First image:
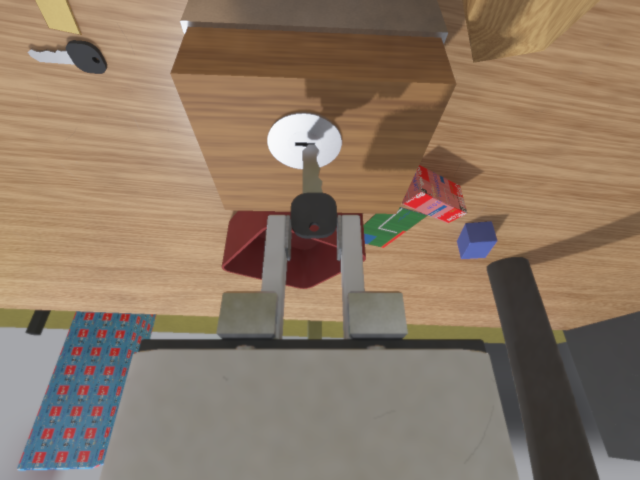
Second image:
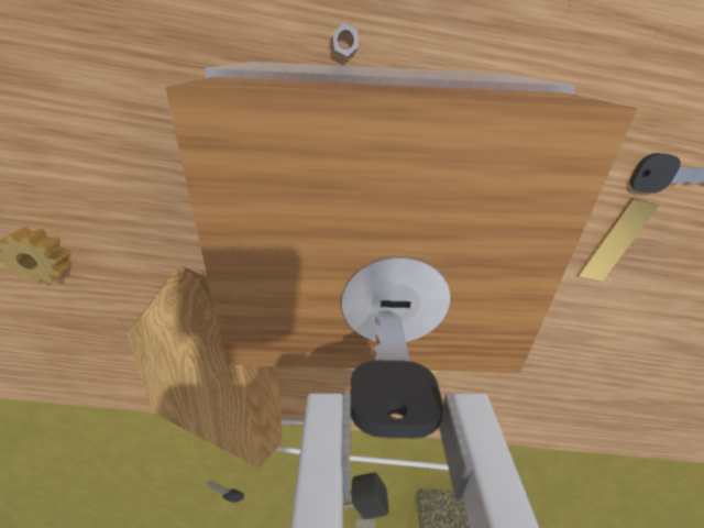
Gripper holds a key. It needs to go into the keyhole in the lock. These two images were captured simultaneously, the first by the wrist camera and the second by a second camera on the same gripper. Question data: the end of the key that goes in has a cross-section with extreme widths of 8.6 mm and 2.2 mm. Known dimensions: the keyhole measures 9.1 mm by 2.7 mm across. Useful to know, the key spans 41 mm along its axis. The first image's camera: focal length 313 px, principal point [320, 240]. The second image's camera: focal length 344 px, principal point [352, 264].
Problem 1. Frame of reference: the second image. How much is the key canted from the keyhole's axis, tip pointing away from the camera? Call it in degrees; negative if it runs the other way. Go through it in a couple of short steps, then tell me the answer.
Tip at [385, 313]
30 mm back along its center line: [393, 386]
If it were straight, that would be at [396, 403]
The difference has a component of 15.0 px towards the camera
At about 2.97 px/mm, that's 15.0 / 2.97 = 5.1 mm
Its back end leans asin(5.1 / 30) = 10° that way, so its tip points away from the camera
Final answer: 10
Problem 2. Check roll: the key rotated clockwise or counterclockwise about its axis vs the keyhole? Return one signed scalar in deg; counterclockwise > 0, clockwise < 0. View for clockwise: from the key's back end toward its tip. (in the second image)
2
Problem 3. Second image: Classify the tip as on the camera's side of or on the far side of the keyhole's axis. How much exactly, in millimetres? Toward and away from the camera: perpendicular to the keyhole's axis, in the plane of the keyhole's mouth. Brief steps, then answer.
The second image: tip at [385, 313], keyhole at [395, 304]
The first image: tip at [312, 145], keyhole at [304, 144]
Let g be the gap along the axis, d the offset away from the second image's camera, and s the offset to the right in the second image
s ≈ -3.5 mm
In the second image it looks 2.3 mm out along the axis: 0.63 g + 0.77 d + 0.02 s = 2.3
In the first image it looks 0.5 mm out along the axis: 0.7 g - 0.69 d + 0.17 s = 0.5
Solving: g = 2.5 mm, d = 1.0 mm
Final answer: far side, 1.0 mm
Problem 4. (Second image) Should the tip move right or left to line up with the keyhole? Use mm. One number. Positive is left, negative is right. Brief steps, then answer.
Tip at [385, 313], keyhole at [395, 304]
Gap along the axis ≈ 2.5 mm
Pushed straight in, it lands at [384, 308]
Its miss has a component of 11.7 px left
Scale that way ≈ 3.36 px/mm
Offset = 11.7 / 3.36 = 3.5 mm
Final answer: -3.5
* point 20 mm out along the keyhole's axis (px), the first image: [303, 180]
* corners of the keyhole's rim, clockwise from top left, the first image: [294, 141], [315, 142], [315, 147], [294, 146]
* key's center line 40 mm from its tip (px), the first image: [314, 233]
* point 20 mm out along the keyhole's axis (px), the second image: [404, 355]
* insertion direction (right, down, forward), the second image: [0.00, -0.53, 0.85]
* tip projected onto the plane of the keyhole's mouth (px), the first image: [312, 141]
